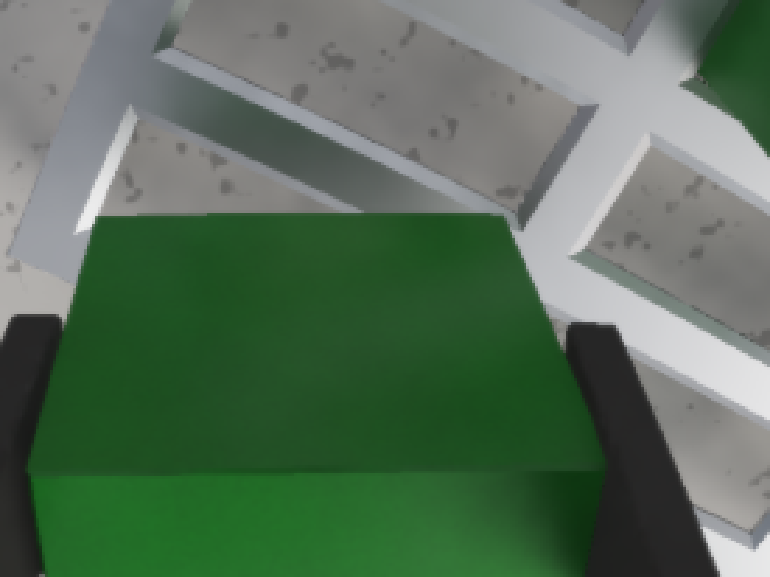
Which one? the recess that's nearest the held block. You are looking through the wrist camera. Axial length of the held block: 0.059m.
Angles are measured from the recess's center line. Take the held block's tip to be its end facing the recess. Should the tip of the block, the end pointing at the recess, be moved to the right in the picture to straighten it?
Yes
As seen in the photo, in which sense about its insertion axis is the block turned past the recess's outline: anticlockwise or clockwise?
anticlockwise
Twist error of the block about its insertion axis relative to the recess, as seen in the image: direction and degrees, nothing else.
counterclockwise 25.0°
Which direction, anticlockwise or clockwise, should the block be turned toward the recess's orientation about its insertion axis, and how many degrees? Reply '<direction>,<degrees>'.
clockwise,25.0
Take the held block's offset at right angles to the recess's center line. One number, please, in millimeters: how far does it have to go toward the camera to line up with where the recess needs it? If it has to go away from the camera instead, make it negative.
-5.6 mm
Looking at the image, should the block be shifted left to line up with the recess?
Yes
